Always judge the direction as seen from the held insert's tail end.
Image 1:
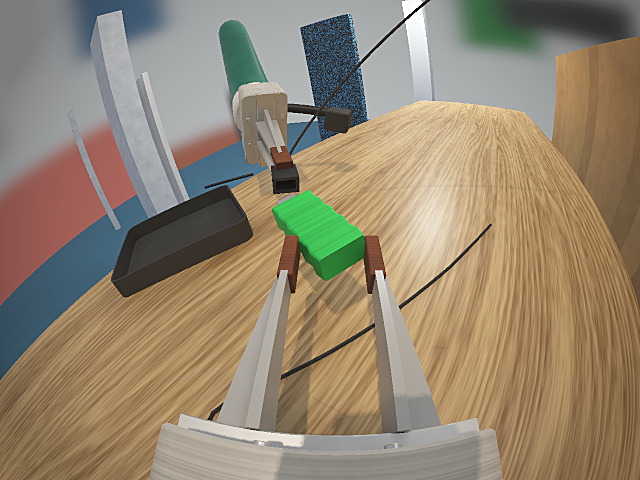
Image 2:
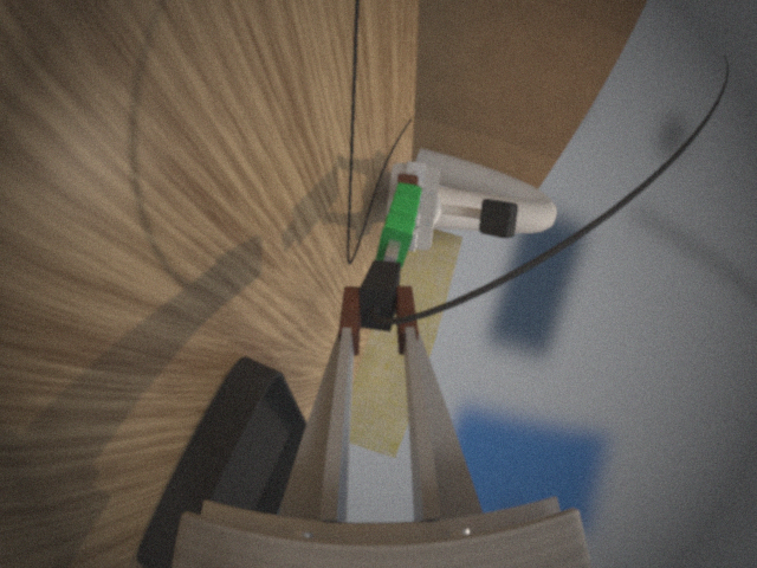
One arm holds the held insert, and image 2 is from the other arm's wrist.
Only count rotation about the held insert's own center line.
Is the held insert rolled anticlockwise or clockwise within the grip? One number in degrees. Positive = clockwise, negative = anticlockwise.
-11
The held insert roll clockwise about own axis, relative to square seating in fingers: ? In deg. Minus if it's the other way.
-11
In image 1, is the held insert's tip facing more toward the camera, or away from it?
away
